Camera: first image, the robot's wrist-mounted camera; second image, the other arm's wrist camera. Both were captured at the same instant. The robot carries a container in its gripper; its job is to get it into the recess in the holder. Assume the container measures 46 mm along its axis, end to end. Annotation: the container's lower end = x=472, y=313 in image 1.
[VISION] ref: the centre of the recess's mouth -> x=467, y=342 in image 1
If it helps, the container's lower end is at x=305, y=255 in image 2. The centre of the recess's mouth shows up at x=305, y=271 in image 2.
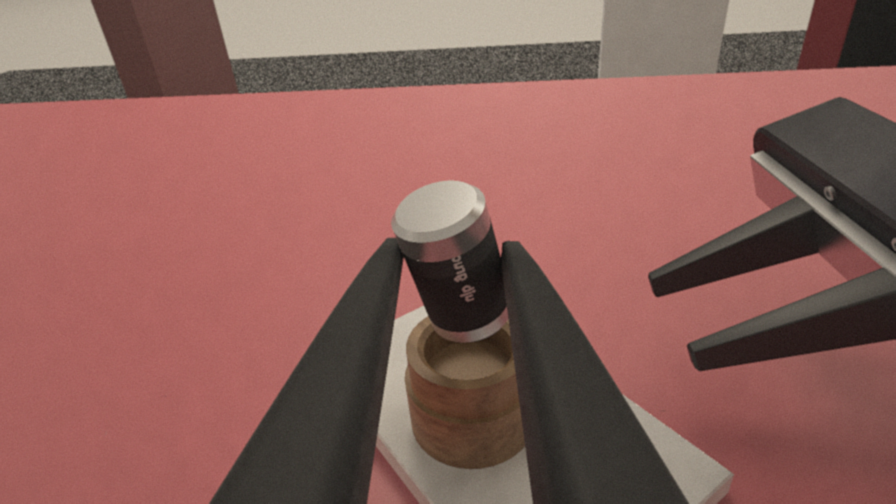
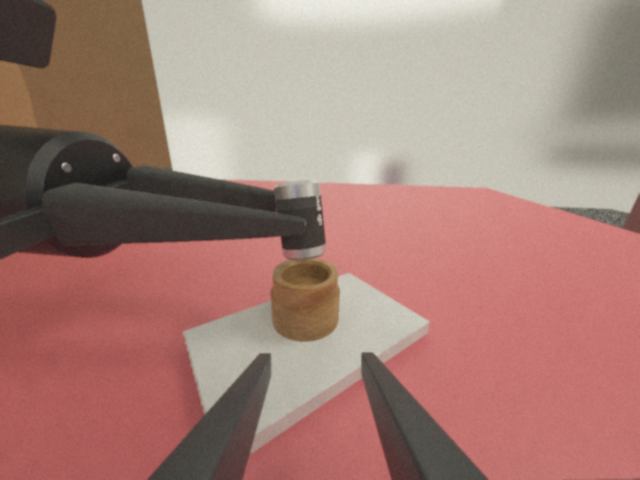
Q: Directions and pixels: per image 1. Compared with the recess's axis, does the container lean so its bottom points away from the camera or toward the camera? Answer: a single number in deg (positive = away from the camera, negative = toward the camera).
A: 7

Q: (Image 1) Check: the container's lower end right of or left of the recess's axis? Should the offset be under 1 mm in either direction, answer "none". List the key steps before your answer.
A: Bottom at x=472, y=313, recess at x=467, y=342
Gap along the axis ≈ 12.8 mm
Pushed straight in, it lands at x=474, y=342
Its miss has a component of 6.4 px right
Scale that way ≈ 2.87 px/mm
Offset = 6.4 / 2.87 = 2.2 mm
Answer: Right
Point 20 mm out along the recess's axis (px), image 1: x=464, y=296
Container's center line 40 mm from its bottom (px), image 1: x=441, y=221
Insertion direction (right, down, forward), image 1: [0.07, 0.85, 0.53]
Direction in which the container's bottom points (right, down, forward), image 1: [0.26, 0.75, 0.61]
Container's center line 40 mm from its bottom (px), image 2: x=297, y=192
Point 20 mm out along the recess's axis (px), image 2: x=305, y=243
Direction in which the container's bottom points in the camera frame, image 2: [0.11, 0.98, 0.16]
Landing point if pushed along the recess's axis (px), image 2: x=305, y=273

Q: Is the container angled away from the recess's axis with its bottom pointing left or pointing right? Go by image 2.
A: Right
